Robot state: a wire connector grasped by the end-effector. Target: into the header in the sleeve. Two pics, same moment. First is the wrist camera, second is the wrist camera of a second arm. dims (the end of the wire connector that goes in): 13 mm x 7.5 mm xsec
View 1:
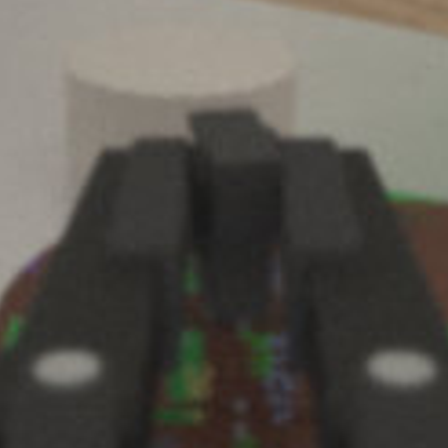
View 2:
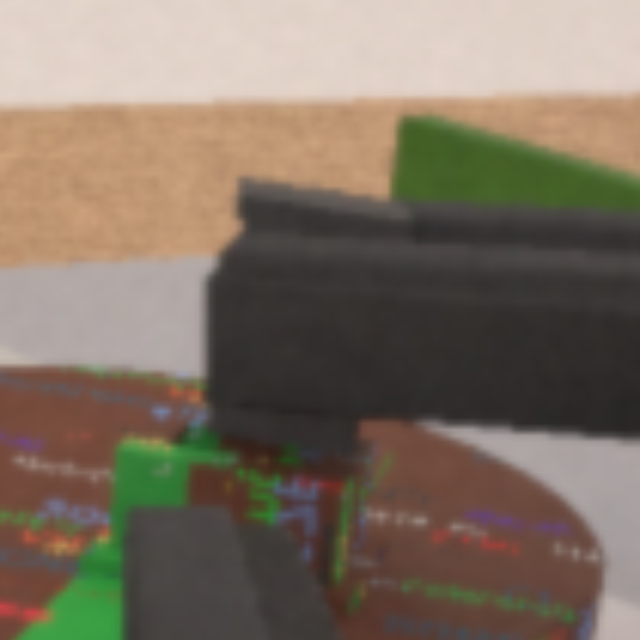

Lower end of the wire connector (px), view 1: [229, 291]
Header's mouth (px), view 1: [233, 291]
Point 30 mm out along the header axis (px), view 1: [238, 61]
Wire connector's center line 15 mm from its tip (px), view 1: [233, 182]
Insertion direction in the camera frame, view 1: [-0.02, 0.91, 0.42]
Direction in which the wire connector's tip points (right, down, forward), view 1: [-0.03, 0.88, 0.48]
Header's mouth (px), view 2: [248, 444]
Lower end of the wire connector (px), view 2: [279, 434]
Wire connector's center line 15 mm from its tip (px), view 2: [310, 269]
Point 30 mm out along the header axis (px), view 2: [285, 104]
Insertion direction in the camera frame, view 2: [-0.07, 0.92, 0.38]
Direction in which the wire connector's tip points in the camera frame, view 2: [-0.14, 0.91, 0.39]
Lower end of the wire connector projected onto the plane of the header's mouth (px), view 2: [277, 450]
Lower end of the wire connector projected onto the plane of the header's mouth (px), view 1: [229, 302]
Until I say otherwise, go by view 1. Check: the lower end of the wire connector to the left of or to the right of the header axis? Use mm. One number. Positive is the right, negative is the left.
-0.4
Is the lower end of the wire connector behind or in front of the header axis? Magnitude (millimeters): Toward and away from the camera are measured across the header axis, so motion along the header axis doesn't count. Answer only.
In front, 2.7 mm
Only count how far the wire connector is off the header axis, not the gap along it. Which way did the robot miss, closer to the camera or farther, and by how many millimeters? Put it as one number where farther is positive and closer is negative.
-2.7 mm
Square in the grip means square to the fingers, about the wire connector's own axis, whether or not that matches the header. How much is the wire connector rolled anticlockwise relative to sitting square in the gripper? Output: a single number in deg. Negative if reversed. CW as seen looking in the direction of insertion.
14
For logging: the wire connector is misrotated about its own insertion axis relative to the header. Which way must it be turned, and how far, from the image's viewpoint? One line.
clockwise 13 degrees
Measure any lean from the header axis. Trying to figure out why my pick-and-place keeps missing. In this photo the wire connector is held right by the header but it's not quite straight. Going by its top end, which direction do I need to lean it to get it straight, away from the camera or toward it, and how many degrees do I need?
Away from the camera, 4°
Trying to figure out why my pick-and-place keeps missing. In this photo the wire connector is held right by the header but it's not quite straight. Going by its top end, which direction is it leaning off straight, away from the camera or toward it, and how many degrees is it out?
Toward the camera, 4°
